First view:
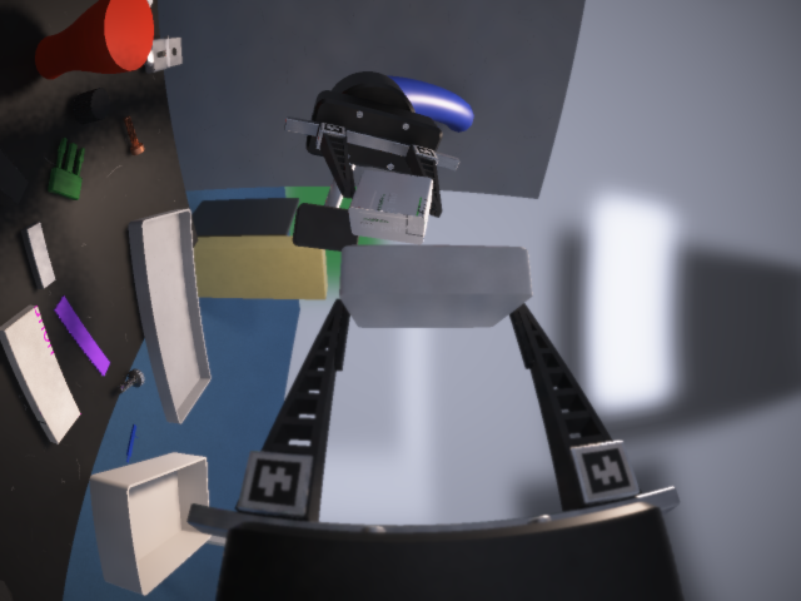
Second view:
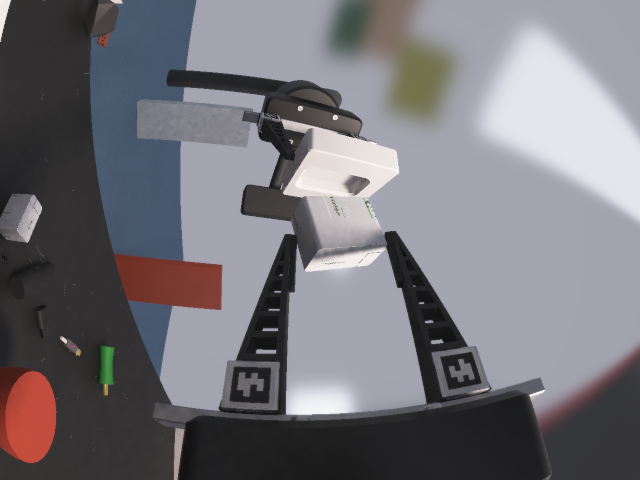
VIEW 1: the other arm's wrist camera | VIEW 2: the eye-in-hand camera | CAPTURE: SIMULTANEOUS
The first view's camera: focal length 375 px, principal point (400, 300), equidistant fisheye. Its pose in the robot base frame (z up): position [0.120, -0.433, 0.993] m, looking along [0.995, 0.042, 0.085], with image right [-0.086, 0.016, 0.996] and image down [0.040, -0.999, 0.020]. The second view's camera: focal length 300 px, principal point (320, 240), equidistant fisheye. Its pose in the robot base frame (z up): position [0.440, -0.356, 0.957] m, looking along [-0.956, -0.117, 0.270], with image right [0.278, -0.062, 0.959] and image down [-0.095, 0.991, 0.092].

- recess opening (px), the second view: (332, 183)
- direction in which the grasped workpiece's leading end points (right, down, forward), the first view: [-0.19, 0.85, -0.49]
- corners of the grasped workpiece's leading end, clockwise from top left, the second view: (302, 195), (369, 197), (352, 221), (289, 222)

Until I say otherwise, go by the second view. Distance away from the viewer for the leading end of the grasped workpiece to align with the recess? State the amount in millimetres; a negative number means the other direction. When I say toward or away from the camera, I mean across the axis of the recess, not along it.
34.2

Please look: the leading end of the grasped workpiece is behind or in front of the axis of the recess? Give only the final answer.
in front
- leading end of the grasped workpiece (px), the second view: (329, 209)

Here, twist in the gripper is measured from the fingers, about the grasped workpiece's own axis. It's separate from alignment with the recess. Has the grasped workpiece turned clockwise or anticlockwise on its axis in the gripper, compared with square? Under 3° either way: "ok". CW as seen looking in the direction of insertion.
clockwise
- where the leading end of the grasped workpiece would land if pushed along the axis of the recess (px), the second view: (329, 153)
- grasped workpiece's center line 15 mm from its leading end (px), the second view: (338, 234)
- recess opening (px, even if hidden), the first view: (423, 272)
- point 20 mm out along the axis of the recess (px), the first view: (422, 225)
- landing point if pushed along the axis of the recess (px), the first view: (385, 293)

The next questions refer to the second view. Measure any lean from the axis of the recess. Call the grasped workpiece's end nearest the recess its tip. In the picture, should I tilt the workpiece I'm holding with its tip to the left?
No
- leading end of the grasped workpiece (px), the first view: (386, 226)
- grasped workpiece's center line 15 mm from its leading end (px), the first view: (392, 205)

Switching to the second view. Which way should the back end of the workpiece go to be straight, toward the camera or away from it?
Away from the camera, by 10°.

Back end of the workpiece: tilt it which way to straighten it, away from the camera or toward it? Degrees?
Away from the camera, 10°
